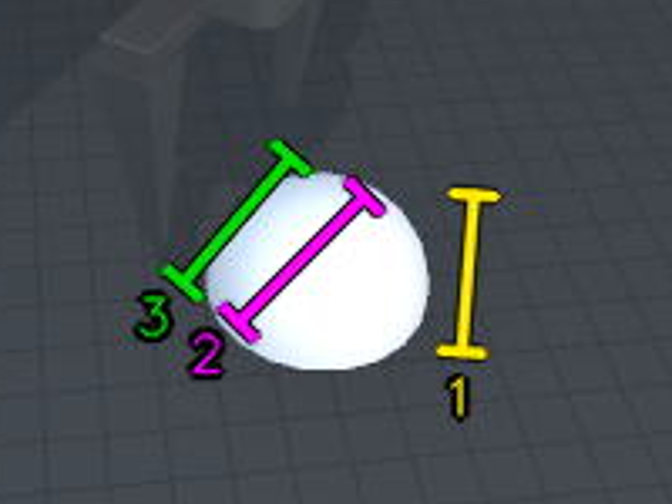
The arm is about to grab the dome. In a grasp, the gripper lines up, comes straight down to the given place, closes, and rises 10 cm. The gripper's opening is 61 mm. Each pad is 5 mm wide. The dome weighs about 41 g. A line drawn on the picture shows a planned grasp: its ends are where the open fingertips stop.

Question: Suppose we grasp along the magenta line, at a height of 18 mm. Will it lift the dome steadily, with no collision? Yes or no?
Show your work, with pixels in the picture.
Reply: Open fingertips: (238, 322) and (364, 196)
Way in: a finger hits the dome at (373, 188).
Answer: No
